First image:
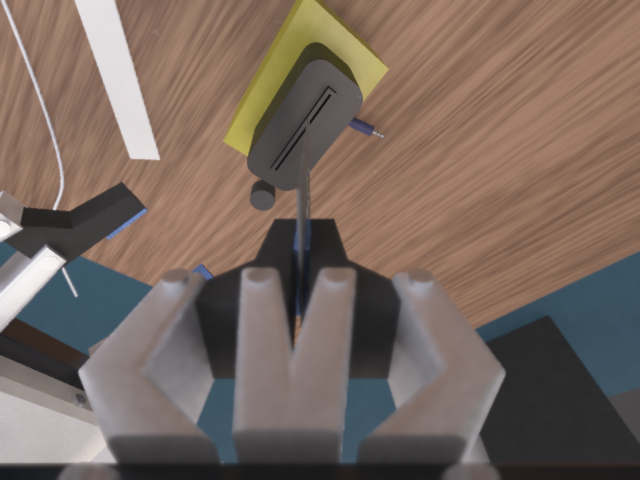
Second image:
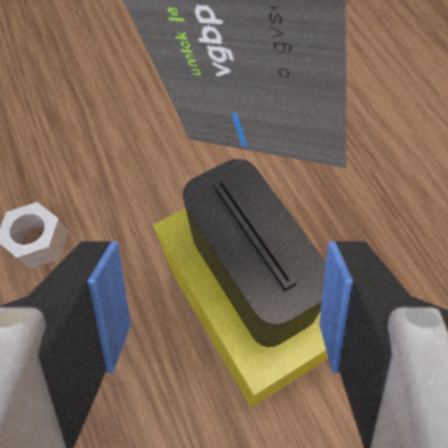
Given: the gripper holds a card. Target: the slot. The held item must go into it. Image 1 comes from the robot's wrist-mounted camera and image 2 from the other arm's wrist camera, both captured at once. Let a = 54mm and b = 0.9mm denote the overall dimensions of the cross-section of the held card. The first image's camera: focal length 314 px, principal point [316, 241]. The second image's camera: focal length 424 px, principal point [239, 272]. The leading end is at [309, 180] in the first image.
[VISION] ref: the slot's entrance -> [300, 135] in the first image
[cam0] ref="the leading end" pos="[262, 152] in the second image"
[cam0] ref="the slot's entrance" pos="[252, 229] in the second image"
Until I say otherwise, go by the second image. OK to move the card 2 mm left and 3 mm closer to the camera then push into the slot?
No. Tilt the card's tail end 13° right, pivoting on its leading end. Roll it 36° clockwise, as seen from its tail end. Then make that move, and slide it straight in.
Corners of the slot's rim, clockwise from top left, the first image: [328, 95], [330, 96], [277, 169], [275, 168]
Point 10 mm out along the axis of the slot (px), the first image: [301, 143]
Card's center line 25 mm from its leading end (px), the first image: [307, 200]
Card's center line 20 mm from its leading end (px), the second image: [250, 105]
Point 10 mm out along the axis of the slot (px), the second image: [253, 217]
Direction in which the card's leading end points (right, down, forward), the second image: [0.22, 0.41, 0.89]
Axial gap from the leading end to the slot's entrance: 47 mm
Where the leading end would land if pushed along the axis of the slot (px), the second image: [257, 223]
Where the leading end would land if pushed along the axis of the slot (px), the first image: [306, 137]
